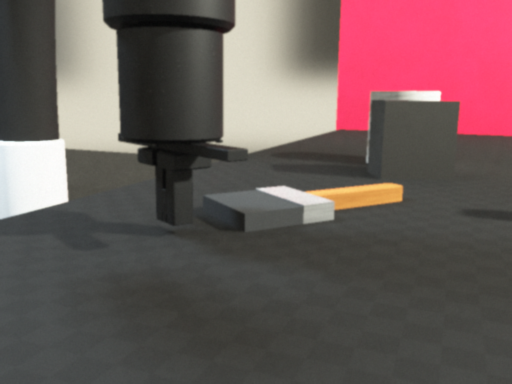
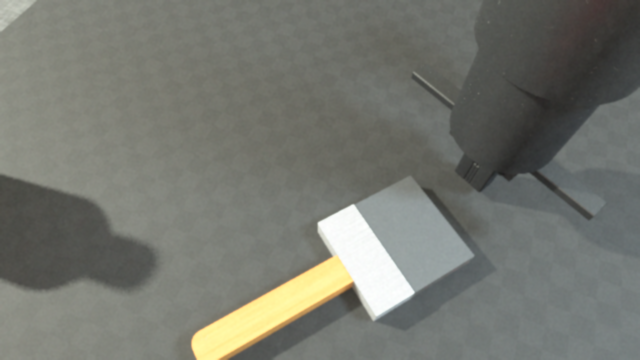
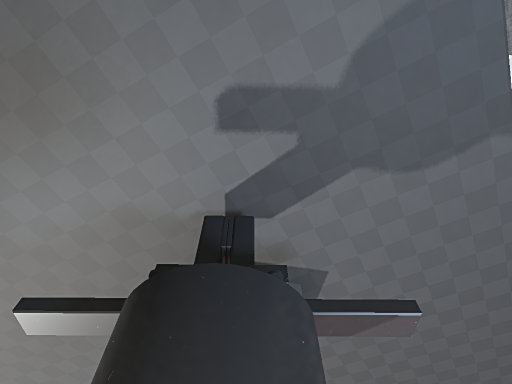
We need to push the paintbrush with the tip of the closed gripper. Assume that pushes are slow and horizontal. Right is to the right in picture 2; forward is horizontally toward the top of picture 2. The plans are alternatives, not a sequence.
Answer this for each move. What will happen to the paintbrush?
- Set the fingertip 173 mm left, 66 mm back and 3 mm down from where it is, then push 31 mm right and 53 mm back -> It slides, and turns counterclockwise by about 20° (seen from above).
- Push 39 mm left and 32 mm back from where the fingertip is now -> It slides along with almost no turn.
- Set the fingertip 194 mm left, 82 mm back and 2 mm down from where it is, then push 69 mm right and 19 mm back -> It slides, and turns counterclockwise by about 20° (seen from above).
